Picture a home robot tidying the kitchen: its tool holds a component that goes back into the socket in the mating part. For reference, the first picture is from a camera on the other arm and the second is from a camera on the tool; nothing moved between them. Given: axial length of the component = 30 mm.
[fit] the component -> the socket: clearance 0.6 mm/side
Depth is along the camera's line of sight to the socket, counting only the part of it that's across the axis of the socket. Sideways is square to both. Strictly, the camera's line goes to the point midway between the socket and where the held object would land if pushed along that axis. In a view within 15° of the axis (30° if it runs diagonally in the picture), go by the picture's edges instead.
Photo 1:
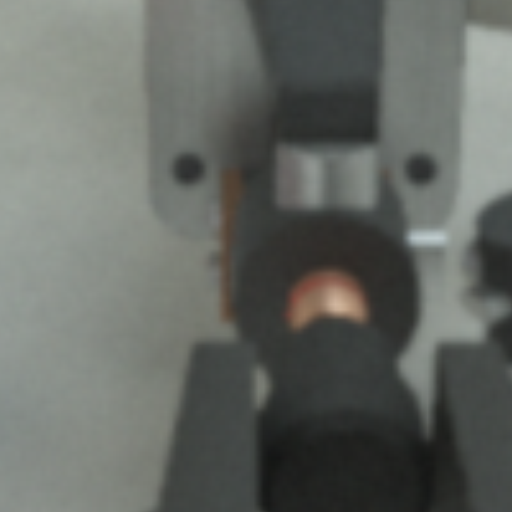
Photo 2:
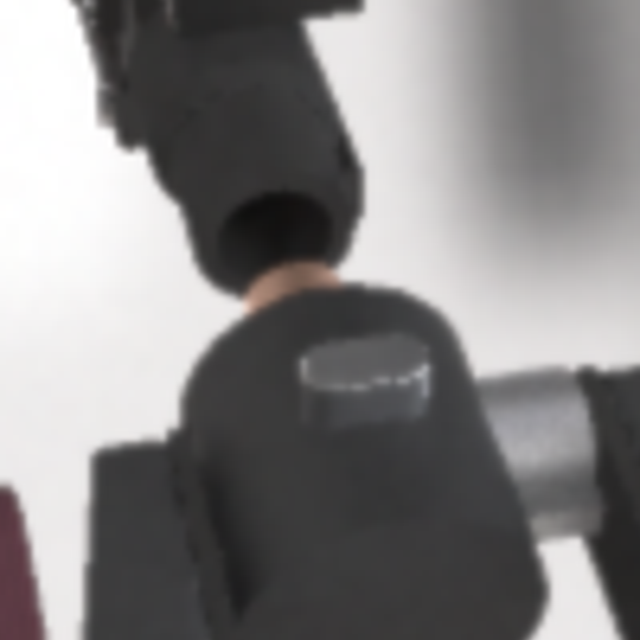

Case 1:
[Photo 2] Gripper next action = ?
It's lined up and straight, so slide it straight in.
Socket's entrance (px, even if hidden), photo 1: [334, 375]
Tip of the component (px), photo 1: [330, 344]
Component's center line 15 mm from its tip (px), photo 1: [325, 285]
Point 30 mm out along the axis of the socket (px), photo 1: [323, 257]
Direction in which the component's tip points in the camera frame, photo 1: [0.00, 0.48, -0.87]
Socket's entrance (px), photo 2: [275, 237]
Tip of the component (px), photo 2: [295, 302]
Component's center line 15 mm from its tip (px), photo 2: [341, 453]
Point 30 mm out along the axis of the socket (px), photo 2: [366, 541]
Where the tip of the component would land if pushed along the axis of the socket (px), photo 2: [275, 239]
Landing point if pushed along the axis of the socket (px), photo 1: [333, 375]
